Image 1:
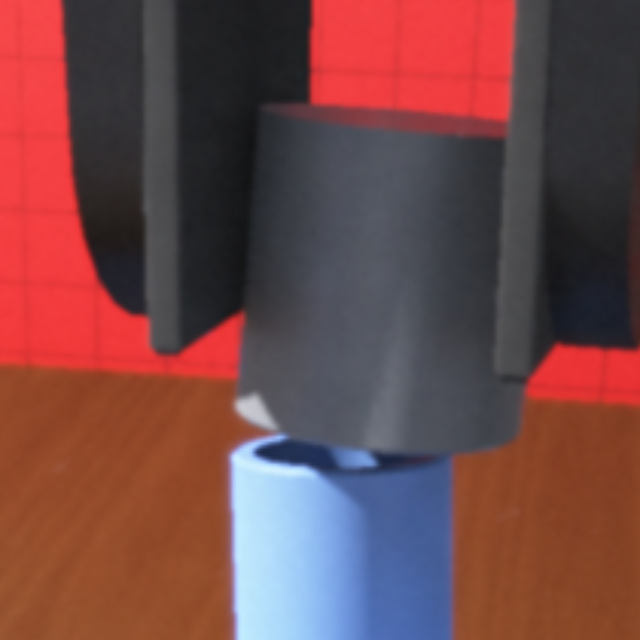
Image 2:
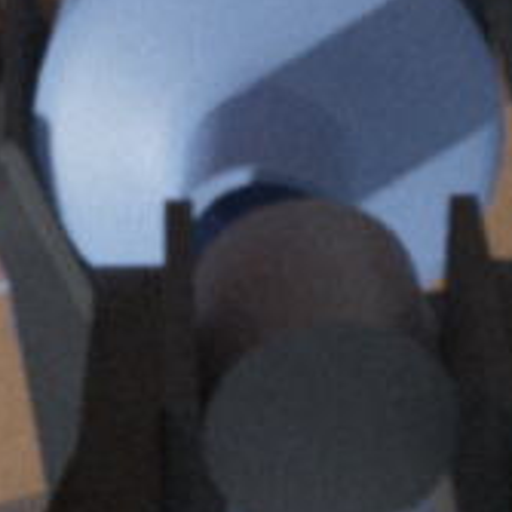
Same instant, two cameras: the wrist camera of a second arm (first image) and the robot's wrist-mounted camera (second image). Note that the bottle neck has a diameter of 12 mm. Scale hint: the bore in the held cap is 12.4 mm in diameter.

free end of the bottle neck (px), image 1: (342, 449)
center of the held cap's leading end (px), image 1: (377, 421)
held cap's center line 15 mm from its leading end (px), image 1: (407, 126)
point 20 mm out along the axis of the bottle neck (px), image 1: (337, 63)
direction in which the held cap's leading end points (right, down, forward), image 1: [-0.08, 0.93, 0.35]
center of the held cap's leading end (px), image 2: (303, 300)
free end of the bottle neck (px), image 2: (264, 249)
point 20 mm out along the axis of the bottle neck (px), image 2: (255, 418)
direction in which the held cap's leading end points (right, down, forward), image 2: [-0.09, -0.46, 0.88]
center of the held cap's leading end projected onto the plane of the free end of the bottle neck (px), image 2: (304, 284)
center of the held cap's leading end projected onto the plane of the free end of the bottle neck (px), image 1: (377, 460)
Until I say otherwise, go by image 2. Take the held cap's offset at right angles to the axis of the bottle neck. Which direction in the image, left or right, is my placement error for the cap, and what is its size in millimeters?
Right, 2.7 mm
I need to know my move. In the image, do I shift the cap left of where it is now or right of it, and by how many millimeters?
Left of it, 2.7 mm
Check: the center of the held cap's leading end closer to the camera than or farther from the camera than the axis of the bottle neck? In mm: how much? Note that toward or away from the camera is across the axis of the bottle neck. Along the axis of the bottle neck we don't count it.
farther, 2.5 mm
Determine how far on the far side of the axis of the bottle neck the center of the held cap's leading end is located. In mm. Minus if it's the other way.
+2.5
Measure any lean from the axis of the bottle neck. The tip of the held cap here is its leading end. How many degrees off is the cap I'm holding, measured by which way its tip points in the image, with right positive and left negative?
-7°
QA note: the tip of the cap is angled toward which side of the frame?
Left
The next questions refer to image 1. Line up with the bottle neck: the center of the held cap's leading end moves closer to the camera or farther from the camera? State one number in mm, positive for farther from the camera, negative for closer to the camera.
+3.1
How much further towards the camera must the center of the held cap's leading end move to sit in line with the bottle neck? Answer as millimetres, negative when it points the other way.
-3.1
